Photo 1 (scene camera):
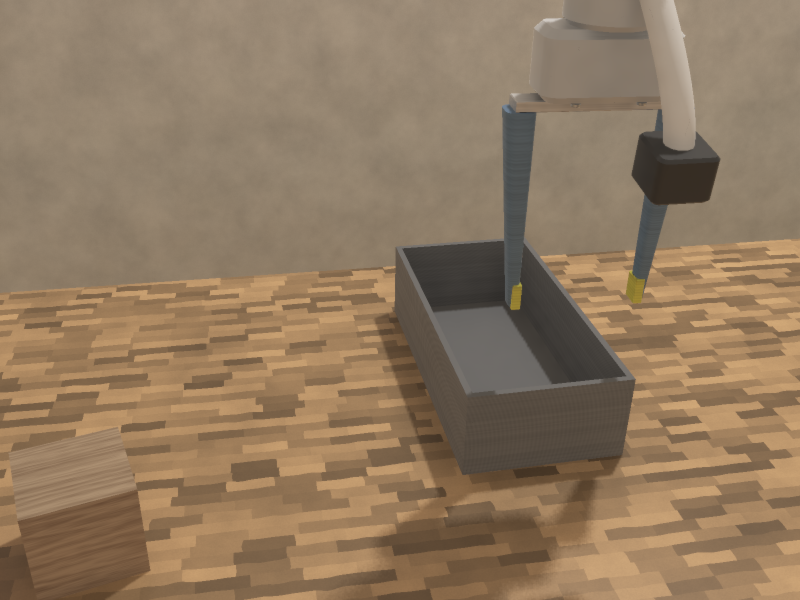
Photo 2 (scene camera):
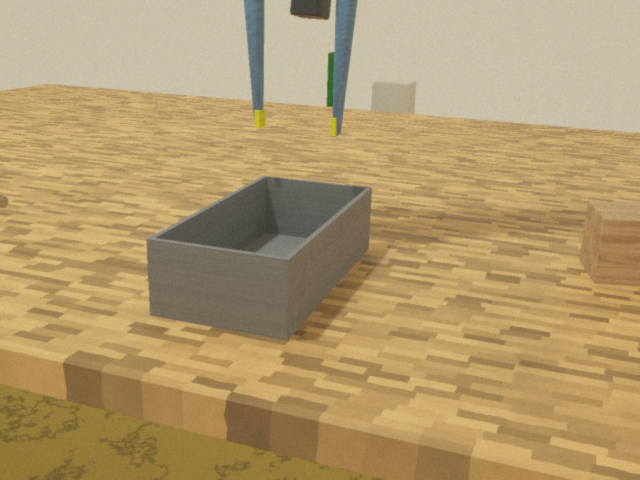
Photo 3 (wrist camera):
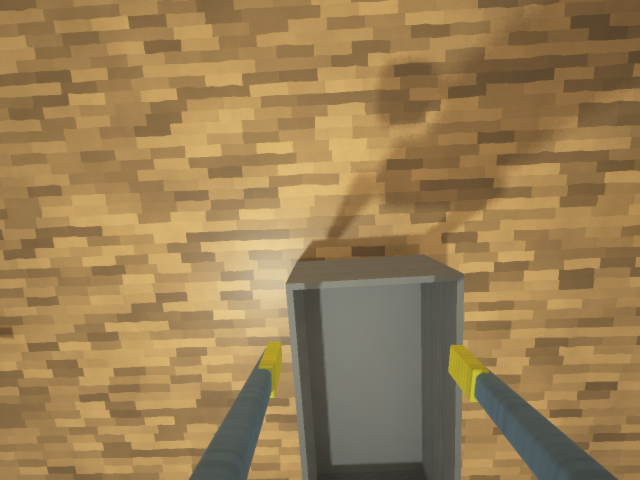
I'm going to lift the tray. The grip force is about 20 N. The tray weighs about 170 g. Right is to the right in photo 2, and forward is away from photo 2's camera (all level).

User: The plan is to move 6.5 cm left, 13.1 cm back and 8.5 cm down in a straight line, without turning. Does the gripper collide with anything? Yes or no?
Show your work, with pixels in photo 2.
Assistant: Path of the gripper's tip: (296, 131) to (200, 277)
Height above the table: 10.3 cm to 1.8 cm
Nothing is in the way.
Answer: No
